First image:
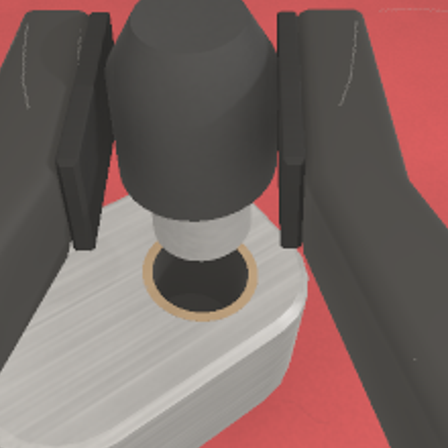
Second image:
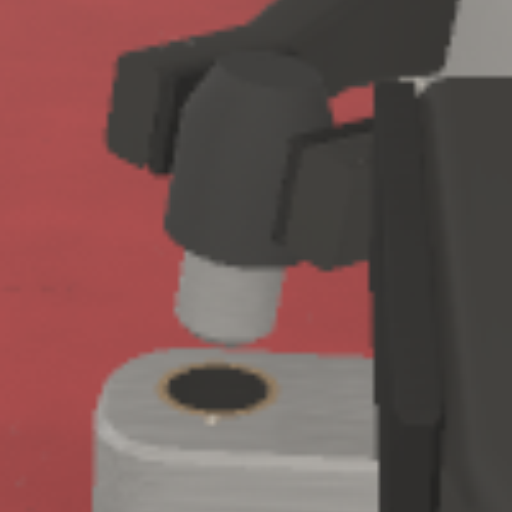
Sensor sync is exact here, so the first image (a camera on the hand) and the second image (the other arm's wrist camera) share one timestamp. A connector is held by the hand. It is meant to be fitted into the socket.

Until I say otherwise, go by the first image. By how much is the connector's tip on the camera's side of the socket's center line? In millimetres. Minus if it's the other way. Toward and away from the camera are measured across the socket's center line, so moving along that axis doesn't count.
0.0
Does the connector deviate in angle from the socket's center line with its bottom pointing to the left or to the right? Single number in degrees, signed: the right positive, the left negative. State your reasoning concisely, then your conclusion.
Bottom at (203, 229)
30 mm back along its center line: (192, 62)
If it were straight, that would be at (228, 56)
The difference has a component of 34.9 px to the left
At about 8.71 px/mm, that's 34.9 / 8.71 = 4.0 mm
Its rear end leans asin(4.0 / 30) = 8° that way, so its bottom points to the right
So: 8
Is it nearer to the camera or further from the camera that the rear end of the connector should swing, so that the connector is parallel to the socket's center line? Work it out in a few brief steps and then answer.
Bottom at (203, 229)
30 mm back along its center line: (192, 62)
If it were straight, that would be at (228, 56)
The difference has a component of 9.0 px nearer to the camera
At about 5.38 px/mm, that's 9.0 / 5.38 = 1.7 mm
Its rear end leans asin(1.7 / 30) = 3° that way, so its bottom points further from the camera
So: further
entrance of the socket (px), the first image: (200, 271)
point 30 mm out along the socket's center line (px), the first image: (224, 113)
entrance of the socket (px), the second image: (218, 388)
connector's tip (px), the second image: (222, 329)
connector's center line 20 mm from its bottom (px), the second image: (247, 191)
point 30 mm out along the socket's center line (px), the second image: (225, 175)
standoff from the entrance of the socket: 8.7 mm
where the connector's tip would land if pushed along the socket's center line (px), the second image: (220, 390)
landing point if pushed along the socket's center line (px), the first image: (197, 271)
